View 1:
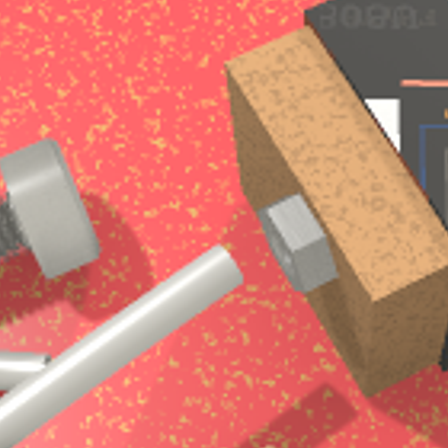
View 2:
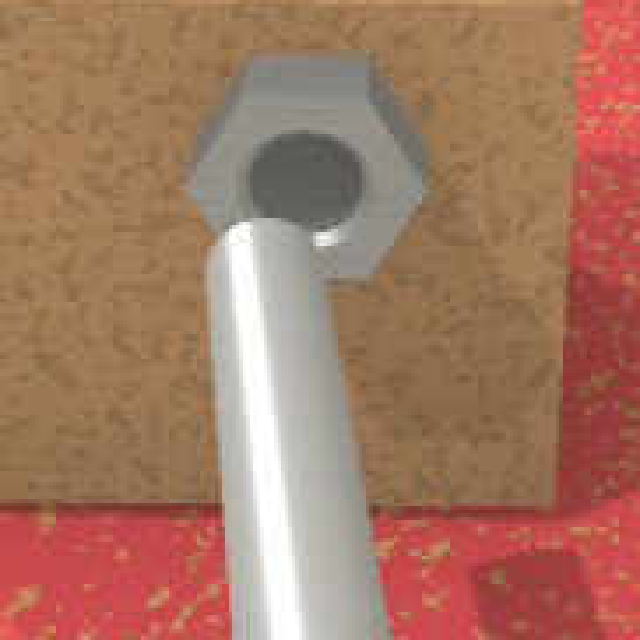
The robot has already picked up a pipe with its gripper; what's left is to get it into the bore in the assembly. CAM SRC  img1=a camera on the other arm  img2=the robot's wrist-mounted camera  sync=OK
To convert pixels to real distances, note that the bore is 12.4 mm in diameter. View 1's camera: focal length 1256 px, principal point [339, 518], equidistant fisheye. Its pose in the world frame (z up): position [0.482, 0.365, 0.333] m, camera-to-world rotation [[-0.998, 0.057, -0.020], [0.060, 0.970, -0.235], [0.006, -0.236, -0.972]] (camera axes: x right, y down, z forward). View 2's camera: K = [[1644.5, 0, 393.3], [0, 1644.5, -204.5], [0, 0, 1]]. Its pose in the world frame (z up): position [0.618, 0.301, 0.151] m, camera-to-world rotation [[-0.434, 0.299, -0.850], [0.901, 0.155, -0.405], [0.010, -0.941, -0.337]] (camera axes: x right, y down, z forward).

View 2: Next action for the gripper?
Tilt the pipe's tail end 8.9 degrees left, pivoting on its leading end. Move the pipe 3.4 mm right and 1.3 mm towards the camera. Then guide it straight in.
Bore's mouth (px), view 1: [280, 251]
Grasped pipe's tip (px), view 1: [229, 263]
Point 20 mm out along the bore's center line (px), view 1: [208, 287]
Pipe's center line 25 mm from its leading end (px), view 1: [147, 321]
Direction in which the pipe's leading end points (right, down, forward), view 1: [0.79, -0.59, 0.16]
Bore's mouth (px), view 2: [305, 190]
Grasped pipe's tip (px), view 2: [263, 268]
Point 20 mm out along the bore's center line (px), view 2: [294, 309]
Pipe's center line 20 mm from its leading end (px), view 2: [280, 403]
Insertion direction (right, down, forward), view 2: [0.00, -0.34, 0.94]
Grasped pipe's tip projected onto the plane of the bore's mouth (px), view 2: [272, 197]
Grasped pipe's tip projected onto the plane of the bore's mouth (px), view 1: [274, 241]
